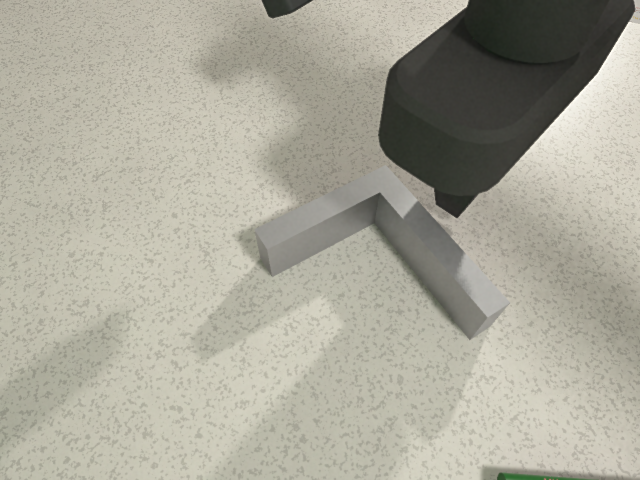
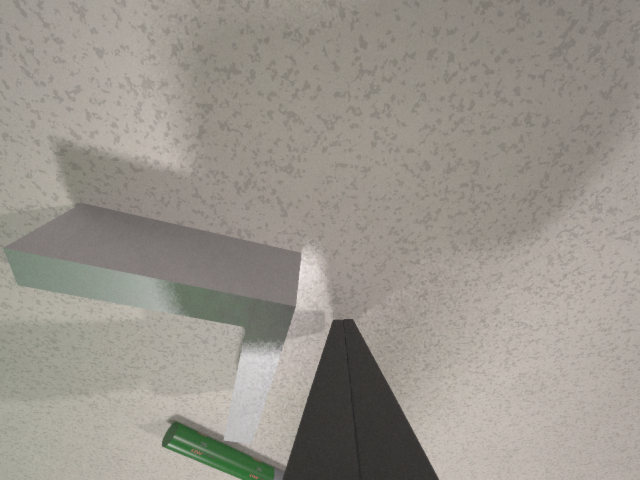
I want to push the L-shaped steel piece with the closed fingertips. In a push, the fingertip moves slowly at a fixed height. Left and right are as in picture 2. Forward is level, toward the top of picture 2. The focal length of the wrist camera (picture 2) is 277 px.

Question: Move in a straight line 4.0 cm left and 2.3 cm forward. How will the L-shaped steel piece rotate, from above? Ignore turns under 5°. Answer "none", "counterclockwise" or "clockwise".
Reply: counterclockwise
